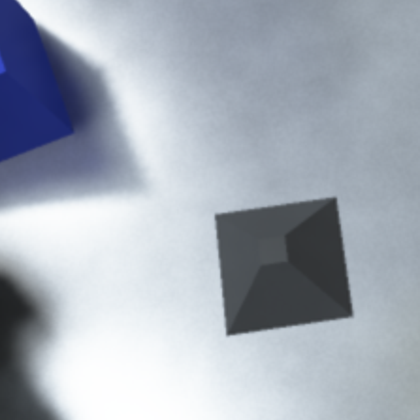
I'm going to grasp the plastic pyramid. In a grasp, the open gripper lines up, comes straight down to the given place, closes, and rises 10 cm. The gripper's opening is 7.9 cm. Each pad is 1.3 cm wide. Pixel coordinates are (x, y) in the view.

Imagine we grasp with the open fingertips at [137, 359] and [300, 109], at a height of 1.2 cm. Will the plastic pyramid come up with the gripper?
No
